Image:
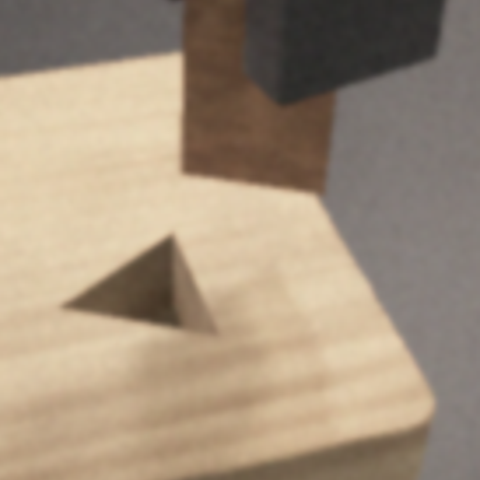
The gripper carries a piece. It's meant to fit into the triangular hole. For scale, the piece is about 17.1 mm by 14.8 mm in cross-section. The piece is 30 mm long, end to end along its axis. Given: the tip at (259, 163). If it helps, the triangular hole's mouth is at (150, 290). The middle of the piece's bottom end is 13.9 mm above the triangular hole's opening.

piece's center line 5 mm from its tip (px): (261, 129)
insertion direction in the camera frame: [-0.03, 0.73, 0.68]
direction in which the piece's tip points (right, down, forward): [-0.03, 0.73, 0.68]
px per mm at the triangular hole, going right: 8.2
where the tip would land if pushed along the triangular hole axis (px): (252, 252)
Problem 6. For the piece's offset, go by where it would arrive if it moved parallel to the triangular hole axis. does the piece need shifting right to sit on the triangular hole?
no
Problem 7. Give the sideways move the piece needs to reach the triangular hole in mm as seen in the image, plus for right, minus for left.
-13 mm
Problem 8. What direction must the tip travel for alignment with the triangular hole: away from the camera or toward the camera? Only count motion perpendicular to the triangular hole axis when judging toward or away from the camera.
toward
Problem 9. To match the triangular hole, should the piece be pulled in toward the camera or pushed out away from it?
Pulled in
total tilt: 0°
